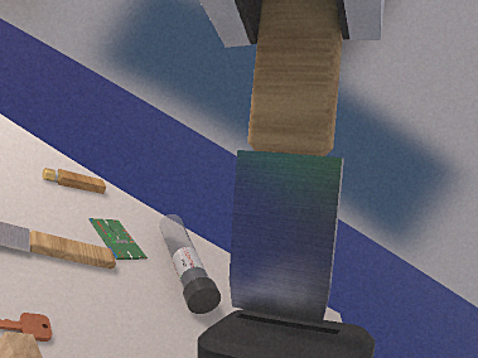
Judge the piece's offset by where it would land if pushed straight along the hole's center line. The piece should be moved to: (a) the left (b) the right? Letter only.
b
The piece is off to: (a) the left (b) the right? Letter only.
a
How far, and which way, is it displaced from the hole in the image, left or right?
3.2 mm left
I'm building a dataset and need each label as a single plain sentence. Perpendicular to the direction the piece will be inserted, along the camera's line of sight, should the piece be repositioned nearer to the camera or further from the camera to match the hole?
It should be repositioned further from the camera.
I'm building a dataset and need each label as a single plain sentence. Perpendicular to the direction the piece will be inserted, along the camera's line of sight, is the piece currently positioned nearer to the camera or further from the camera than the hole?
It is positioned nearer to the camera.
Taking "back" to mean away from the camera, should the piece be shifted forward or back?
back
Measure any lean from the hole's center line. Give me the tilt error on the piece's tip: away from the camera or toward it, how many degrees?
Away from the camera, 2°
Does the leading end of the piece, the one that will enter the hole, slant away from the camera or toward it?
away
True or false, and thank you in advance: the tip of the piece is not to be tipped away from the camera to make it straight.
True
